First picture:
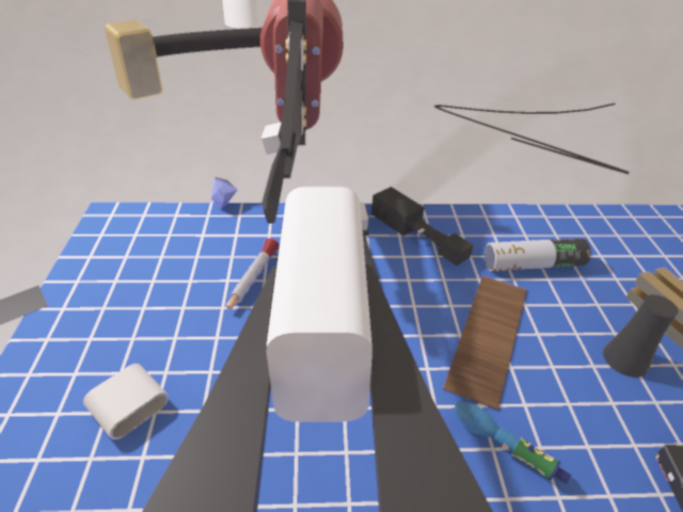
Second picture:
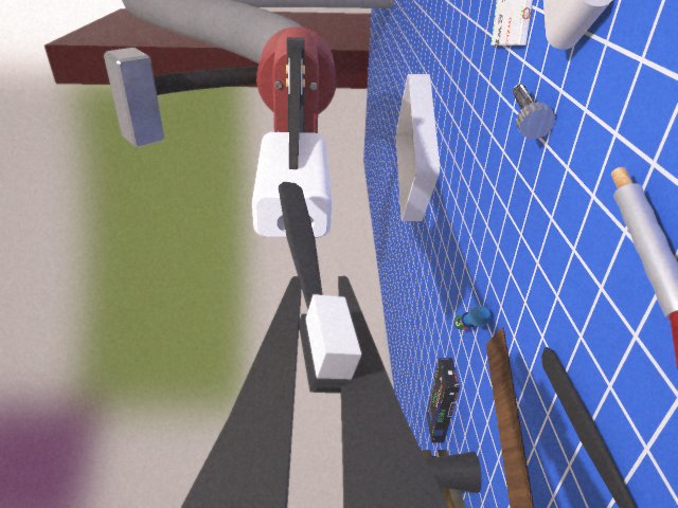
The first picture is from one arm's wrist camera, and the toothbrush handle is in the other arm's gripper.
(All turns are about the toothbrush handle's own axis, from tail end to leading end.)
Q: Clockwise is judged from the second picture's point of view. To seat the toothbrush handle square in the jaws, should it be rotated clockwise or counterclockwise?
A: counterclockwise

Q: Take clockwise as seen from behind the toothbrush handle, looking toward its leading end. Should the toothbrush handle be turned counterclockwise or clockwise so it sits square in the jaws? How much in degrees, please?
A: counterclockwise, 15 deg

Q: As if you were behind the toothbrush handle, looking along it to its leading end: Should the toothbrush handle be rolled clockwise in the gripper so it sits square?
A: no

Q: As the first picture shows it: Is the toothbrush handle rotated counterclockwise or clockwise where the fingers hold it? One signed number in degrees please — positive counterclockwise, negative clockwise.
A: 15

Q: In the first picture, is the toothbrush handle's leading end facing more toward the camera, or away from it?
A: toward
